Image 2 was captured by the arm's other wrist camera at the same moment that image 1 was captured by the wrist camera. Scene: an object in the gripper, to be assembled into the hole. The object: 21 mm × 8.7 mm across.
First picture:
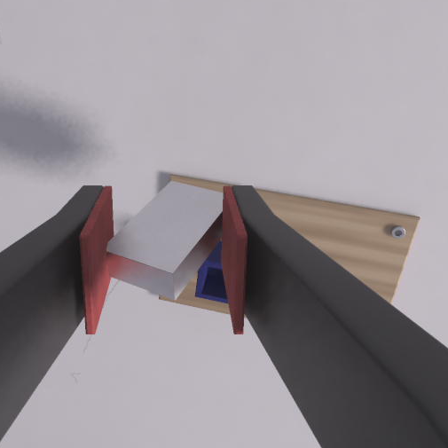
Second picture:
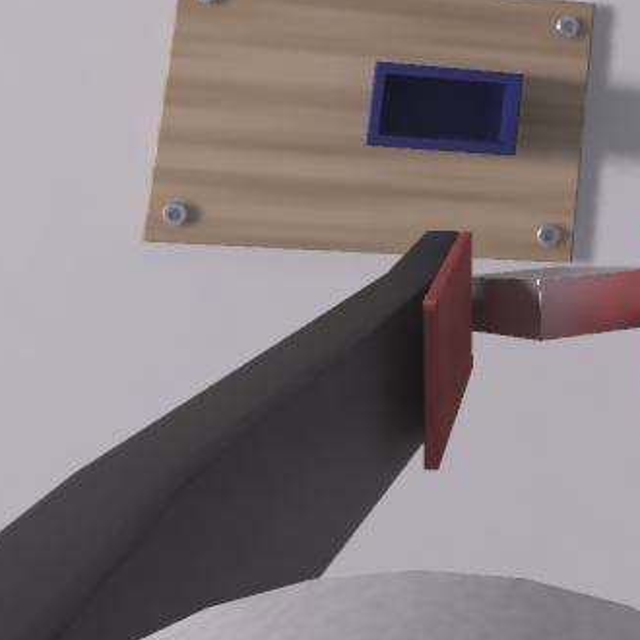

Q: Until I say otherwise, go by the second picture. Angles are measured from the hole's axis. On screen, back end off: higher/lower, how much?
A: Higher, 9°
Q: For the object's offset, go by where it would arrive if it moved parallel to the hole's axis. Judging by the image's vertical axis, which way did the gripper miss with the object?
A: Down
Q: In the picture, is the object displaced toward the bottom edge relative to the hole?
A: Yes
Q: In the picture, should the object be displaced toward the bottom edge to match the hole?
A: No
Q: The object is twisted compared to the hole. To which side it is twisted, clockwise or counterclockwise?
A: Counterclockwise
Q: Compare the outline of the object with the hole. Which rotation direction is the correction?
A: Clockwise
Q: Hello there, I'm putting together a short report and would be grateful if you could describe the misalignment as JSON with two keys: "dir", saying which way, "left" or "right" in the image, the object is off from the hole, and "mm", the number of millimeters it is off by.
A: {"dir": "right", "mm": 12}
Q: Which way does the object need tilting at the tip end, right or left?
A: Right
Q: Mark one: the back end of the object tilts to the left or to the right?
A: right
